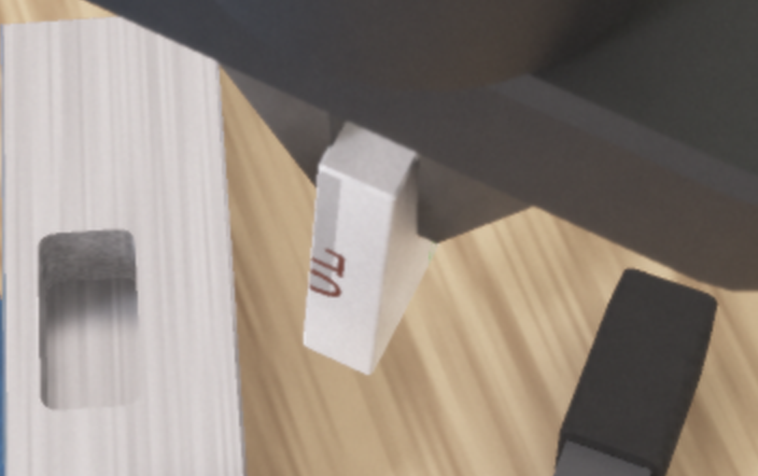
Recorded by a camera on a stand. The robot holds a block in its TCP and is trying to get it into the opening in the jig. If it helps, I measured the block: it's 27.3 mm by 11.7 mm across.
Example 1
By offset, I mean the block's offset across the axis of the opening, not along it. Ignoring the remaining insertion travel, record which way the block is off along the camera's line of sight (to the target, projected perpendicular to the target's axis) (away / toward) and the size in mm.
Away, 1 mm
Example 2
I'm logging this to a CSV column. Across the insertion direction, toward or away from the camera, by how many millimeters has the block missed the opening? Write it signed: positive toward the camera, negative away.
-1
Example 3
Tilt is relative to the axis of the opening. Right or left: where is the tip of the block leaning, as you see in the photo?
left
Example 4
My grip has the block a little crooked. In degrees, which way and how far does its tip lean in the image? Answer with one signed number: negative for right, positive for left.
3.0°
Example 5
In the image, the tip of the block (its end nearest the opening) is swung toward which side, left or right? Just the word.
left
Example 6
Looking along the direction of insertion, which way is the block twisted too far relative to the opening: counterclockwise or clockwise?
clockwise
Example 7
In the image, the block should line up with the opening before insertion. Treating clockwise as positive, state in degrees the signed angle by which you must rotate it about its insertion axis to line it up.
-30.1°
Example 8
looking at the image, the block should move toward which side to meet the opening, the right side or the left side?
the left side
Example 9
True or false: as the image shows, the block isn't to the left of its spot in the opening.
True
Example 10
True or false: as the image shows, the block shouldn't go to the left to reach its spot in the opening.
False
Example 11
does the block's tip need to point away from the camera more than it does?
no
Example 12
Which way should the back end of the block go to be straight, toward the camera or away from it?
Away from the camera, by 2.0°.
